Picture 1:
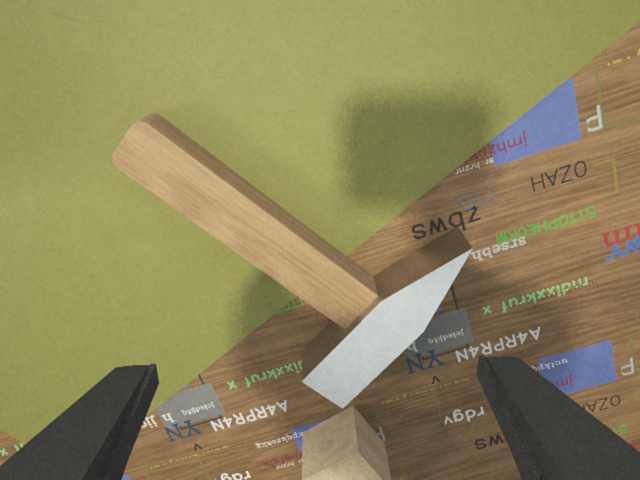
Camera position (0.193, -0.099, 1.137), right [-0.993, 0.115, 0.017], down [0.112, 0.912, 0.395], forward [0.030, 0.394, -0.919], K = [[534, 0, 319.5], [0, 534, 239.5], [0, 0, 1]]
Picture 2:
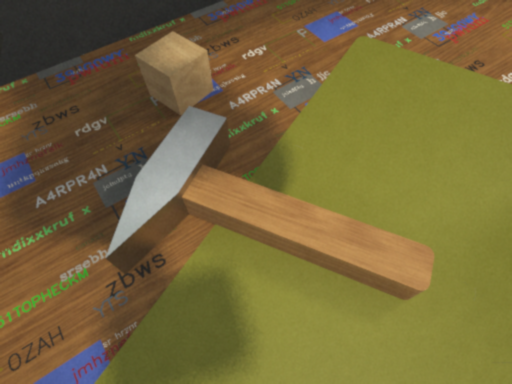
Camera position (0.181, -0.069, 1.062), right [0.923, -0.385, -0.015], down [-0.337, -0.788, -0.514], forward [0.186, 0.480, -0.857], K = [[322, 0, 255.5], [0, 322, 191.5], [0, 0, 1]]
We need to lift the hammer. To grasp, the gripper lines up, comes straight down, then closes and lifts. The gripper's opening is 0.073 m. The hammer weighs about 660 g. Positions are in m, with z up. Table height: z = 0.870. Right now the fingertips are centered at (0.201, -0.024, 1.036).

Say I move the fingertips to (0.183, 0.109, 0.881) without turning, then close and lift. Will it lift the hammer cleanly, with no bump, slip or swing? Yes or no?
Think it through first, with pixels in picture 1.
Open fingertips: (309, 389) and (432, 386)
Their height above the table: 0.011 m
Way in: clear.
The fingers overlap it by 0.018 m from their tips.
They only catch its edge, so the first finger pushes it aside.
Answer: No

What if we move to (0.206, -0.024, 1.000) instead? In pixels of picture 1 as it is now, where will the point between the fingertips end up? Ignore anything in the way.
(296, 293)

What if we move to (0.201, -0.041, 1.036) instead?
(309, 305)
